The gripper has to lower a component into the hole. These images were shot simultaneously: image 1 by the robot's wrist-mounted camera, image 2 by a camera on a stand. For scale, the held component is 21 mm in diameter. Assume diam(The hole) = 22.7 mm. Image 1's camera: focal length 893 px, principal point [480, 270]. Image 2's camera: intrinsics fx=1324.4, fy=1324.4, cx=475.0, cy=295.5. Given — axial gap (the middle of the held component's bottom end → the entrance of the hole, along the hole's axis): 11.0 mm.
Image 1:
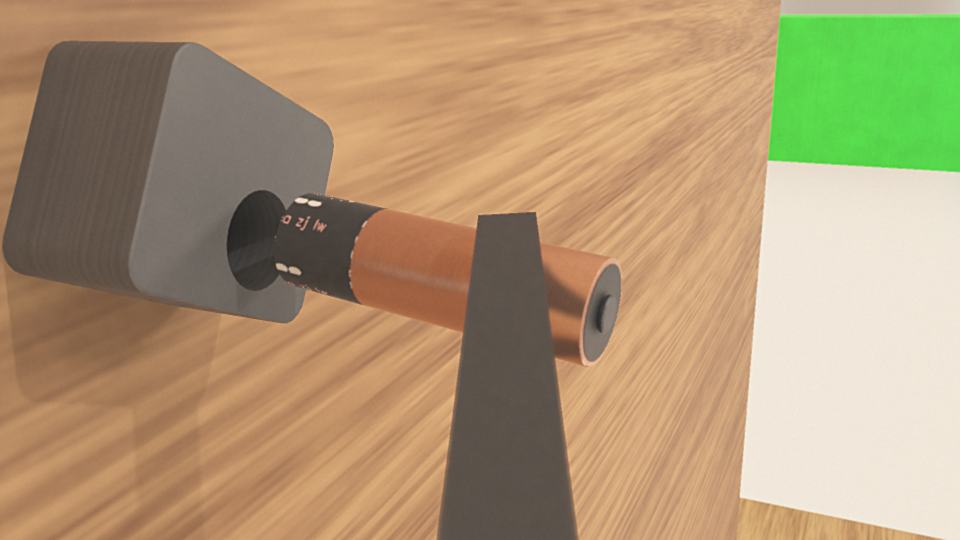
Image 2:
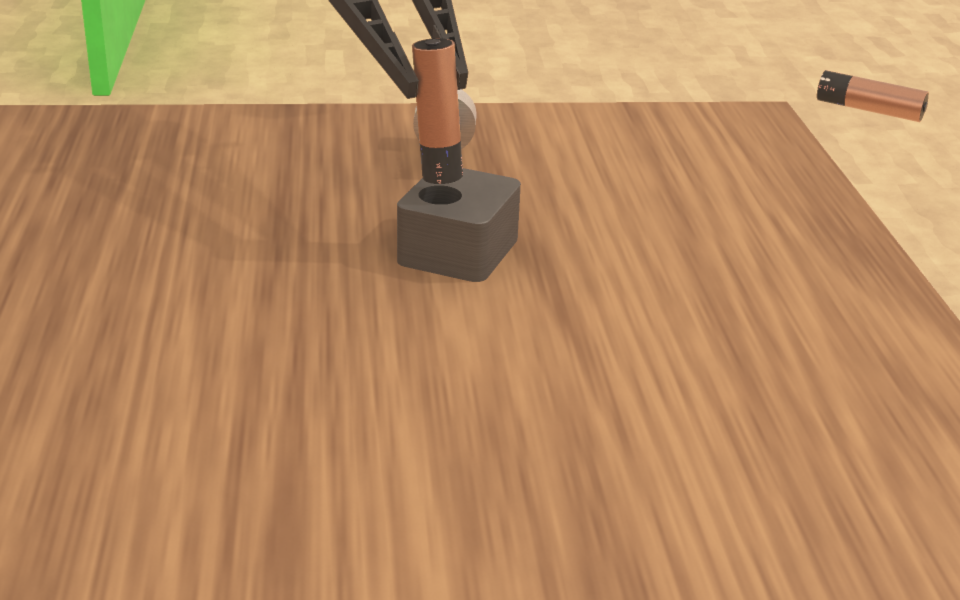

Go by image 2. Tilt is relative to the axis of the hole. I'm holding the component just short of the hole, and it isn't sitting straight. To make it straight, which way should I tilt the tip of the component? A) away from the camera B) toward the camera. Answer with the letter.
A

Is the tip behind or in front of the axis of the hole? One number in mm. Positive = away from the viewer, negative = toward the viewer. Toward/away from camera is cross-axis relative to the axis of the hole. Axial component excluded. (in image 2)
-1

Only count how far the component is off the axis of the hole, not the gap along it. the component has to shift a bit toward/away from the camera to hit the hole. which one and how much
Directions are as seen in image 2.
away, 1 mm

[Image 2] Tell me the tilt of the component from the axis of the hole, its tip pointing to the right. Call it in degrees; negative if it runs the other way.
5

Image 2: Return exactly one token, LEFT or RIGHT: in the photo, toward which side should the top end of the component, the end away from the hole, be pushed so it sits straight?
RIGHT

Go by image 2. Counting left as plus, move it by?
1 mm

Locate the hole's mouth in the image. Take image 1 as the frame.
[260, 240]

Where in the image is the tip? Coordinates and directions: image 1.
[304, 239]

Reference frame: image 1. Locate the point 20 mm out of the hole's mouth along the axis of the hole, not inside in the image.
[336, 249]

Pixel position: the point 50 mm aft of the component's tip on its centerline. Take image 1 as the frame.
[507, 289]

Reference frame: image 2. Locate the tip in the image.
[442, 176]

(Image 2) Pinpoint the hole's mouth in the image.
[440, 194]

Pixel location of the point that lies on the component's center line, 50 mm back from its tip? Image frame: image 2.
[435, 83]

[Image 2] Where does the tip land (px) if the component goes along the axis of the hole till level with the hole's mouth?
[442, 196]

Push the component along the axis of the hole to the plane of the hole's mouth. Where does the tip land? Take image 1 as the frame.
[263, 234]
